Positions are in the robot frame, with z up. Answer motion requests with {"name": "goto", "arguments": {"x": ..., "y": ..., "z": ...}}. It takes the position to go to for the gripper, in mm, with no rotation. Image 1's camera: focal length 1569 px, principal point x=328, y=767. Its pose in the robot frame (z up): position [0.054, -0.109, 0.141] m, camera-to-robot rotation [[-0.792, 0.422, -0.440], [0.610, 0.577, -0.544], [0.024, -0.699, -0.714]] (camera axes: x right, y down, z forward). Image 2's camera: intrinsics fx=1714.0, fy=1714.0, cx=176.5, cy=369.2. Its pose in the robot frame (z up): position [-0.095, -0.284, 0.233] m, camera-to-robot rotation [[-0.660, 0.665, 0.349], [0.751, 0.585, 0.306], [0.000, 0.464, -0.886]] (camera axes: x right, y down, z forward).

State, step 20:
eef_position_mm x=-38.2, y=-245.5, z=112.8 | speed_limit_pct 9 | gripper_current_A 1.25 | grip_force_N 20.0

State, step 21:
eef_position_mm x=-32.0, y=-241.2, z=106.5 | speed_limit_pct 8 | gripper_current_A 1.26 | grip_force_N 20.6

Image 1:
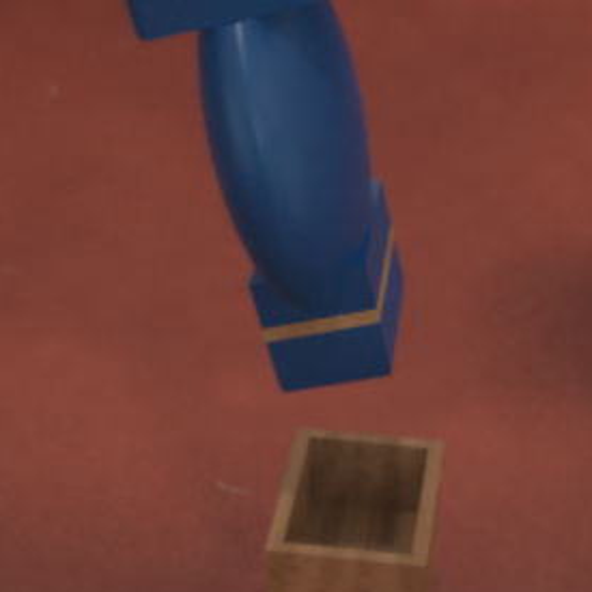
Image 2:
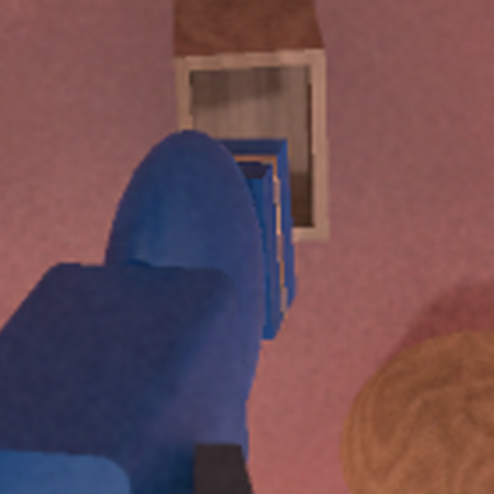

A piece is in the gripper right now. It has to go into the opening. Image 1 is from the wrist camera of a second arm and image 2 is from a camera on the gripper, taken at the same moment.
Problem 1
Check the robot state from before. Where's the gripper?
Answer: x=-32.0, y=-241.2, z=106.5
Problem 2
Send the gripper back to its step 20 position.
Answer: {"name": "goto", "arguments": {"x": -38.2, "y": -245.5, "z": 112.8}}
